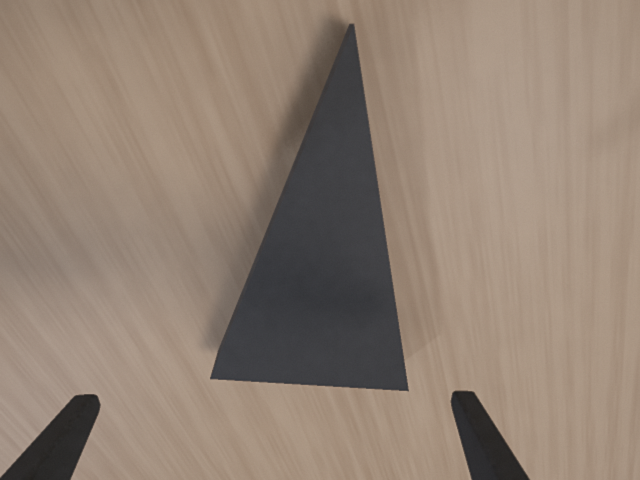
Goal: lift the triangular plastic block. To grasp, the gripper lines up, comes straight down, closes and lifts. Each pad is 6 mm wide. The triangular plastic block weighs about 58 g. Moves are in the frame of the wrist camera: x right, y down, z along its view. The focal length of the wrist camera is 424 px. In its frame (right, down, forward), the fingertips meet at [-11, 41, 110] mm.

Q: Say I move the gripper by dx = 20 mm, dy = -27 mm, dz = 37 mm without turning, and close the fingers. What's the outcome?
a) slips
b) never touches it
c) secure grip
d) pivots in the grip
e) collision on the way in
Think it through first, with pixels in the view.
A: Open fingertips: [213, 280] and [476, 278]
Their height above the table: 5 mm
Way in: clear.
The fingers overlap it by 10 mm from their tips.
Width at the pads: 51 mm
Once gripped, the pads press on it about 15° from head-on.
Weight: about 58 g
Center of mass: [321, 283], 2 mm horizontally from the middle of where it's gripped
The pads can hold that.
Answer: c

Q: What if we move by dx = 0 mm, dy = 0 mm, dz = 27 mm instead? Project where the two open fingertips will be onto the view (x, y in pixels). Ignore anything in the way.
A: [142, 369] and [425, 366]

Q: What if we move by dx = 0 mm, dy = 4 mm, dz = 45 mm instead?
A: [164, 363] and [413, 361]

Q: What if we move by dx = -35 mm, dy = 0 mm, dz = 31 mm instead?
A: [41, 364] and [316, 362]
